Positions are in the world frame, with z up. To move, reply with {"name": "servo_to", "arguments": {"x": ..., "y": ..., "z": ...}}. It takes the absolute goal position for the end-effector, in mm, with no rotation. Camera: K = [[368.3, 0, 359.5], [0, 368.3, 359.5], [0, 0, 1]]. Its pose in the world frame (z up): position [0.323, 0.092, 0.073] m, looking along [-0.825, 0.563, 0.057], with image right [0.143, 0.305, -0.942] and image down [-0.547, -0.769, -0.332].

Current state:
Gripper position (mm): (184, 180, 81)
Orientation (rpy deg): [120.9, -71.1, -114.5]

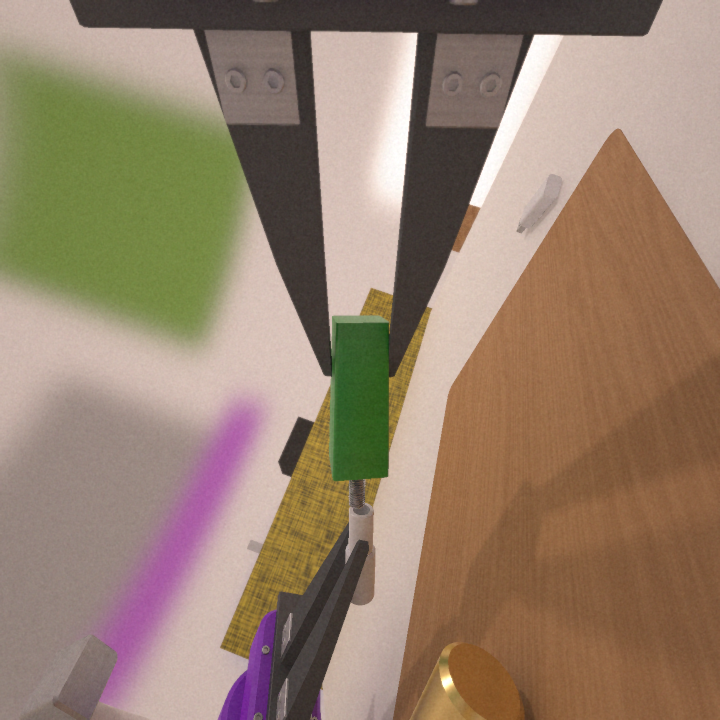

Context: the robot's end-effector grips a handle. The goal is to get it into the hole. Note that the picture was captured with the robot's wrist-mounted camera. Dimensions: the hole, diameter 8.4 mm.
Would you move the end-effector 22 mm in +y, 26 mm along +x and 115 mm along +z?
{"name": "servo_to", "arguments": {"x": 210, "y": 202, "z": 196}}
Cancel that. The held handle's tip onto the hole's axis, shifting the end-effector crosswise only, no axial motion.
{"name": "servo_to", "arguments": {"x": 183, "y": 182, "z": 79}}
